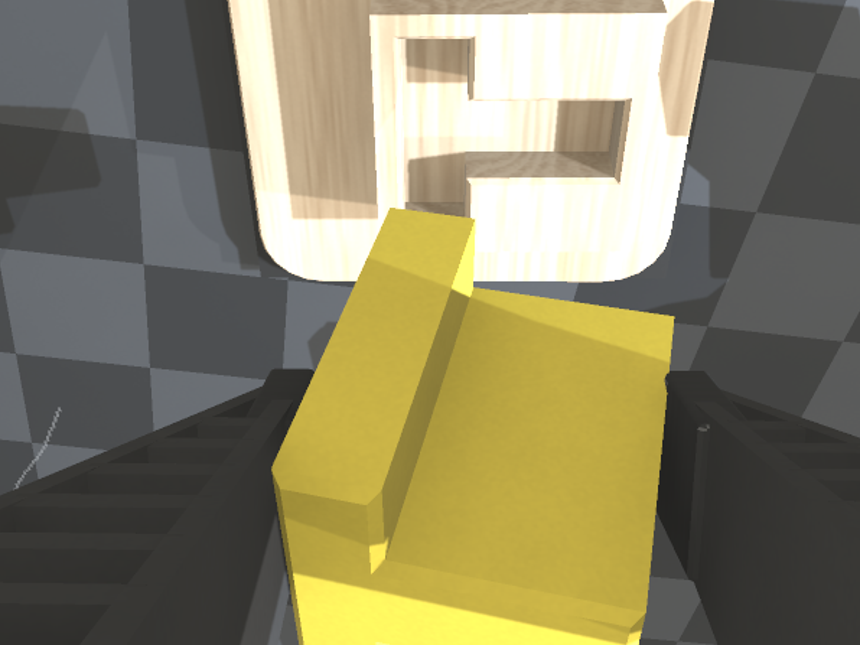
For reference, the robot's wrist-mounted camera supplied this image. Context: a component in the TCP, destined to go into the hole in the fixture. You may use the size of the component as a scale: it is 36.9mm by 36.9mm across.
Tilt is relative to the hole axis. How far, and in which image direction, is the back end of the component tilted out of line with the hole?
12.7° to the left
